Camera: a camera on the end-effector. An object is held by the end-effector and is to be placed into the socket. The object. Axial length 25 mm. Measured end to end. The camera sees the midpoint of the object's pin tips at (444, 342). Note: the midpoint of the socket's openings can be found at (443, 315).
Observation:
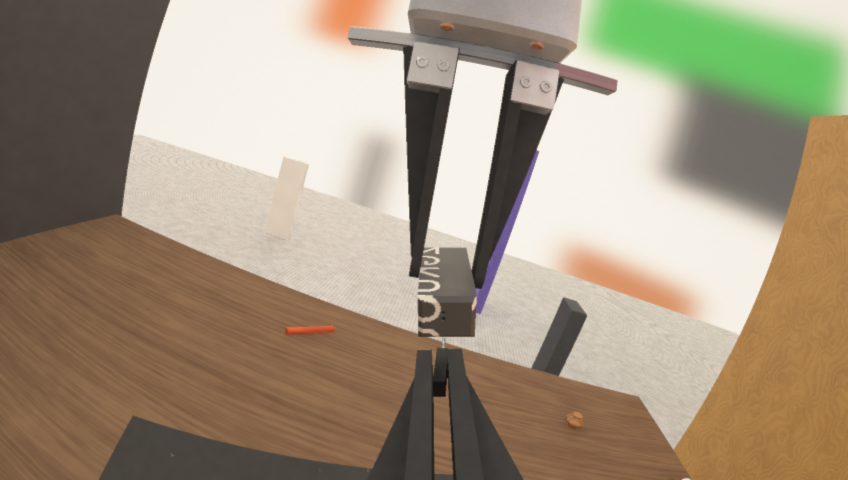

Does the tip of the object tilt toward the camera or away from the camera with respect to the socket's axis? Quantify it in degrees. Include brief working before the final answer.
If it were straight, the object would be seen about 32° from end-on
It's seen about 34° from end-on
Its back end leans 34 - 32 = 2° away from the camera, so its tip points toward the camera
Answer: Toward, 2°

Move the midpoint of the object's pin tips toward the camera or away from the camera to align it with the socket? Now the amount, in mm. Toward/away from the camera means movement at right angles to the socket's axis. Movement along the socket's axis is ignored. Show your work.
Tip at (444, 342), socket at (443, 315)
Gap along the axis ≈ 11.8 mm
Pushed straight in, it lands at (443, 324)
Its miss has a component of 8.8 px away from the camera
Scale that way ≈ 2.44 px/mm
Offset = 8.8 / 2.44 = 3.6 mm
Answer: Toward, 3.6 mm

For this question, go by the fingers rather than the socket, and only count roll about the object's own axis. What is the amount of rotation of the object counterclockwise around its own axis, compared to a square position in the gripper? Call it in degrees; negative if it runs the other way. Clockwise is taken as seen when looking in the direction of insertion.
0

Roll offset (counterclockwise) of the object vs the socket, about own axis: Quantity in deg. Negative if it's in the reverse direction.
2

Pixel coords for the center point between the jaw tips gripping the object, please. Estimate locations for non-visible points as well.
(439, 362)

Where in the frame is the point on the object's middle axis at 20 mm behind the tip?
(440, 379)

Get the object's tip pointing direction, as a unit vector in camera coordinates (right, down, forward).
[0.10, -0.33, 0.94]
